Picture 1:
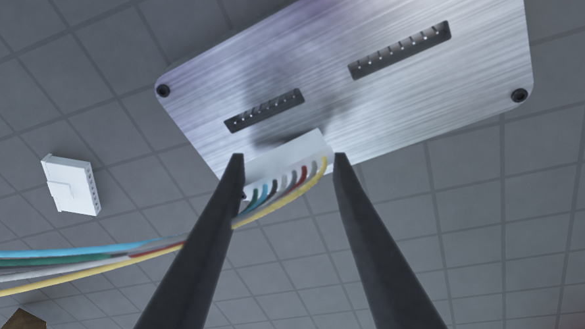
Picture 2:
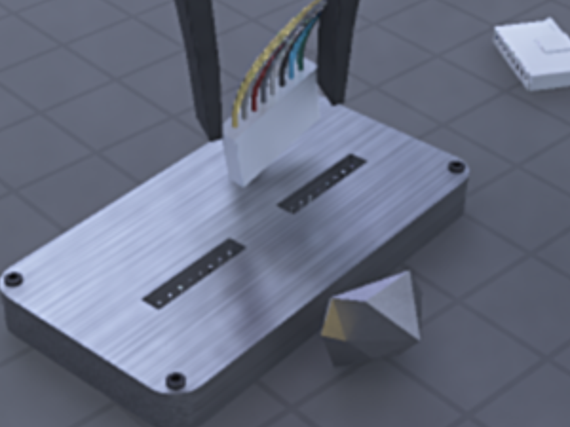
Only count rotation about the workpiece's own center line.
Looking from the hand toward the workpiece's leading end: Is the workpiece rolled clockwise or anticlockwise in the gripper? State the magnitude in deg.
anticlockwise, 25°
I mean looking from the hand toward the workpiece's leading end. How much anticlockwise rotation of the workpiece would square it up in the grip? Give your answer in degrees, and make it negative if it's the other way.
-25
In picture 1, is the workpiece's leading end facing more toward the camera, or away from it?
away
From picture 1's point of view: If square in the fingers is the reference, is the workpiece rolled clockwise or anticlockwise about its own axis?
anticlockwise
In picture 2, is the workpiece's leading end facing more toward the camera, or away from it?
away
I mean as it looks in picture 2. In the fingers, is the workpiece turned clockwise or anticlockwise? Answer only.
anticlockwise
